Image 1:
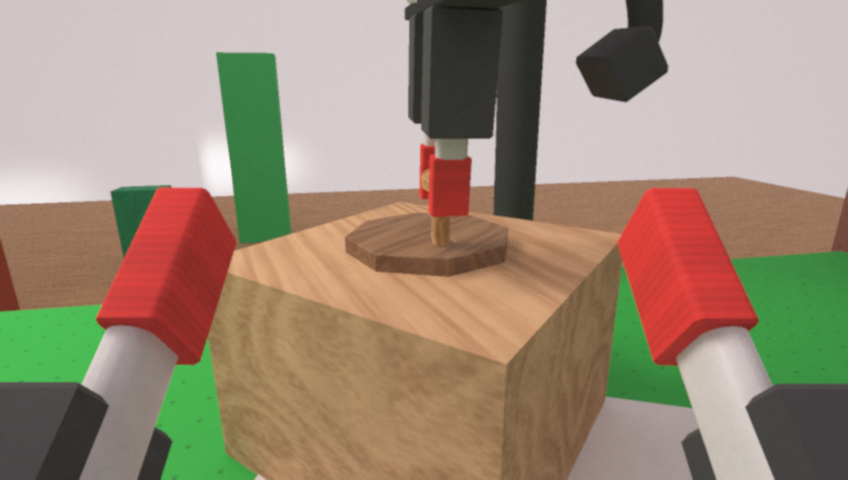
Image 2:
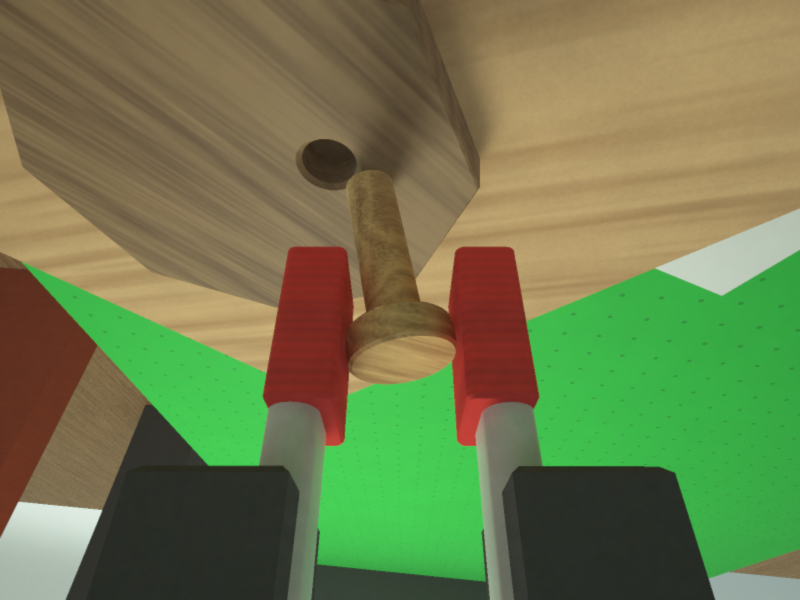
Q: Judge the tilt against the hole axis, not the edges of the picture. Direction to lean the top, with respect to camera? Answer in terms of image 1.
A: Away from the camera.
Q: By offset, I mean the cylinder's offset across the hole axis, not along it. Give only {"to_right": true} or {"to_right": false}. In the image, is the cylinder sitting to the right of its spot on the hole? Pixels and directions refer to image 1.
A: {"to_right": false}
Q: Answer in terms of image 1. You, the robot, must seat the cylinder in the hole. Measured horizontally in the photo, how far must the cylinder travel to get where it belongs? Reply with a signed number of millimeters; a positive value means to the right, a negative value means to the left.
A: +1.4 mm
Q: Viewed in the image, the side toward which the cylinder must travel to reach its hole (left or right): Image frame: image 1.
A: Right
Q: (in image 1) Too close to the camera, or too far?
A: Too close.
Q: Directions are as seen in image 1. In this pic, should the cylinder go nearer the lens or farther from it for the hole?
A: Farther
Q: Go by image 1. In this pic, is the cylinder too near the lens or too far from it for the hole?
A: Too near
